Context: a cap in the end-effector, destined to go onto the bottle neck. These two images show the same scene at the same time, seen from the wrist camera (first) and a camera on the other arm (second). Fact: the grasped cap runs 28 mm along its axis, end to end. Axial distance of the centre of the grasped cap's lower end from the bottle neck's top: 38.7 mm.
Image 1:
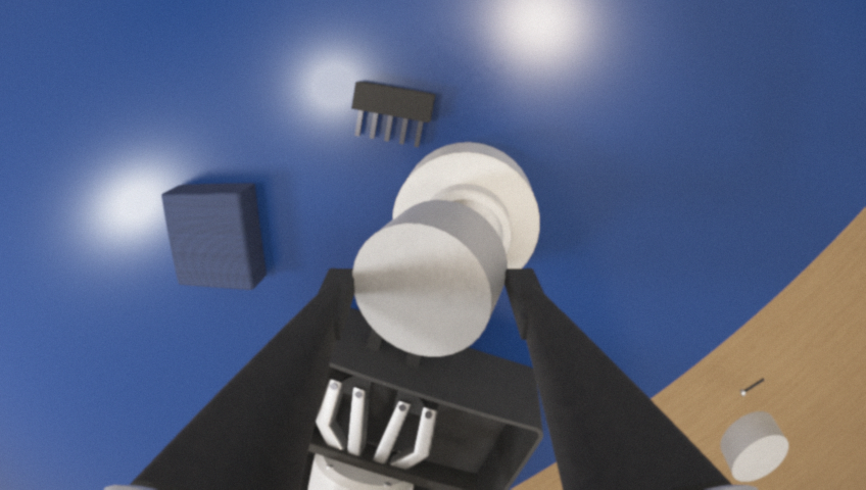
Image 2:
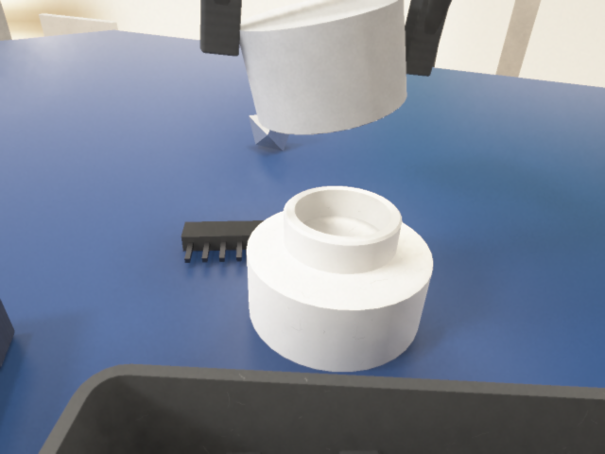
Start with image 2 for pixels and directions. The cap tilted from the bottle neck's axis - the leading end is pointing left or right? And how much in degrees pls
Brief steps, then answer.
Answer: Leading end at (330, 103)
20 mm back along its center line: (321, 39)
If it were straight, that would be at (335, 37)
The difference has a component of 13.2 px left
At about 3.28 px/mm, that's 13.2 / 3.28 = 4.0 mm
Its back end leans asin(4.0 / 20) = 12° that way, so its leading end points right
Final answer: right, 12 degrees

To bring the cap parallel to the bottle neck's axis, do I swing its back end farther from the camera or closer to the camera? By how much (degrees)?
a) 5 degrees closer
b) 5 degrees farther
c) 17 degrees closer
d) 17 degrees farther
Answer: b

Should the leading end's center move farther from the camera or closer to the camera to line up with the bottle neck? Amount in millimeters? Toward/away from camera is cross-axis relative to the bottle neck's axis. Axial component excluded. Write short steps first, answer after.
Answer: Image 2: leading end at (330, 103), bottle neck at (342, 210)
Image 1: leading end at (444, 261), bottle neck at (464, 237)
Let g be the gap along the axis, d the offset away from image 2's camera, and s the offset to the right in image 2
s ≈ -7.4 mm
In image 2 it looks 34.7 mm out along the axis: 0.88 g + 0.48 d + 0.01 s = 34.7
In image 1 it looks 10.1 mm out along the axis: 0.35 g - 0.89 d + 0.28 s = 10.1
Solving: g = 38.7 mm, d = 1.5 mm
Final answer: closer, 1.5 mm

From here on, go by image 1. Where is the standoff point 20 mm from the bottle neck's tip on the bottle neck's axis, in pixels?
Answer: (462, 253)

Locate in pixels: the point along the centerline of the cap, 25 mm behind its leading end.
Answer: (422, 289)

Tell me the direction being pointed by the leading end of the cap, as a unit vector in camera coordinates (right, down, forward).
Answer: [0.32, -0.36, 0.88]

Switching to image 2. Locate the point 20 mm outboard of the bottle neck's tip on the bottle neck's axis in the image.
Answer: (347, 160)

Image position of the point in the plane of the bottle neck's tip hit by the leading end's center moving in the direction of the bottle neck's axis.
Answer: (323, 207)

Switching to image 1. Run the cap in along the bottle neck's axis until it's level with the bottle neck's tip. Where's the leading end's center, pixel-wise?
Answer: (451, 227)
